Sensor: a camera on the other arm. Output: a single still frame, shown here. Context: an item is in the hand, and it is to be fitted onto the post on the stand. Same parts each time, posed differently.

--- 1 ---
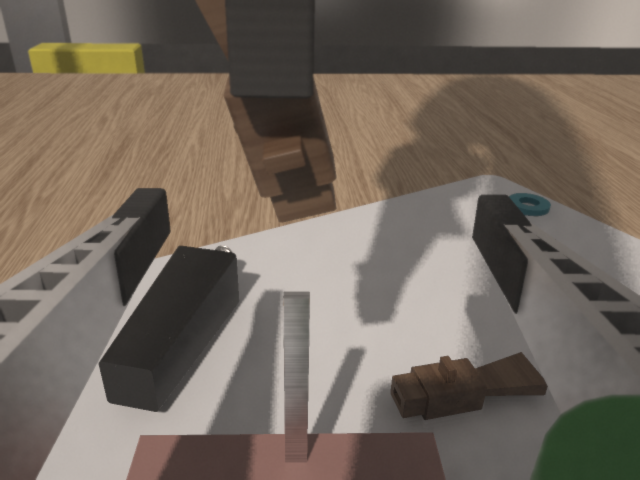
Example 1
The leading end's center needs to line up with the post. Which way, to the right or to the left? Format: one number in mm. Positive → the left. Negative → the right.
2.3

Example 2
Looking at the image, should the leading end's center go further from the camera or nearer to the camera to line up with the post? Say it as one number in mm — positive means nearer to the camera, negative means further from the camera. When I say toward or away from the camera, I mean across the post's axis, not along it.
0.2

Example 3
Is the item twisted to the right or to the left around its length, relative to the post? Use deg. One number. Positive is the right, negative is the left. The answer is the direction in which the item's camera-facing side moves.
0

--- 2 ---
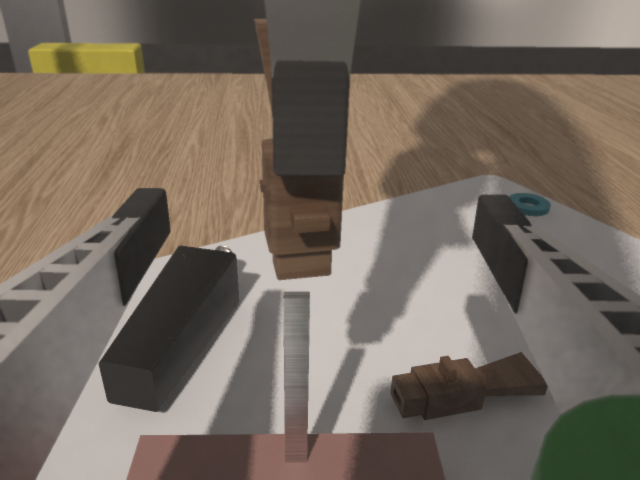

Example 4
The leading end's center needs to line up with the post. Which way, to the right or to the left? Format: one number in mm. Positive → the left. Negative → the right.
1.1

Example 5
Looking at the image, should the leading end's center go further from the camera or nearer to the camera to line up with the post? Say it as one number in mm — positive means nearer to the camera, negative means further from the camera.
1.9

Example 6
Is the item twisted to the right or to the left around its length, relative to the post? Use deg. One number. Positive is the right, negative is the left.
10
